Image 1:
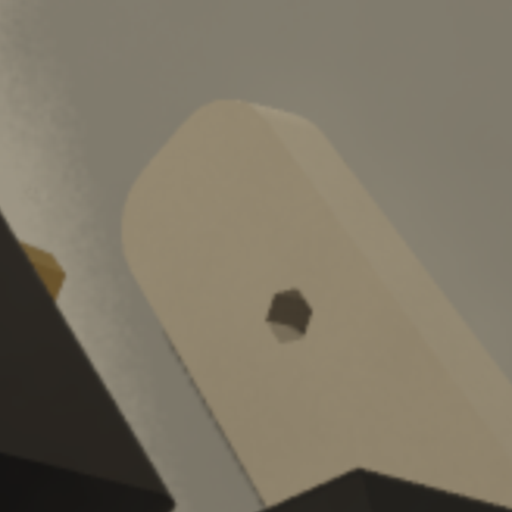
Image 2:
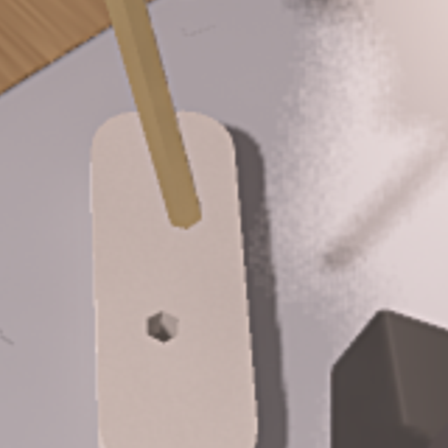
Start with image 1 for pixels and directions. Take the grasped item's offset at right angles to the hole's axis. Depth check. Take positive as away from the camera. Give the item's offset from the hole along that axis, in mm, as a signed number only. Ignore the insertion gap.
+1.1
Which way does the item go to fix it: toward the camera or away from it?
Toward the camera, 1.1 mm.
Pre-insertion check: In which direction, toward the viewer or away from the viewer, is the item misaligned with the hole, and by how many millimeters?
Away from the viewer, 1.1 mm
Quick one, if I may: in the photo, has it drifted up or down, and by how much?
Down, 1.2 mm
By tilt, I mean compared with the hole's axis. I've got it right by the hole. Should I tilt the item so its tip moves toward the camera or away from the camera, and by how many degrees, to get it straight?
Tip toward the camera, 13°
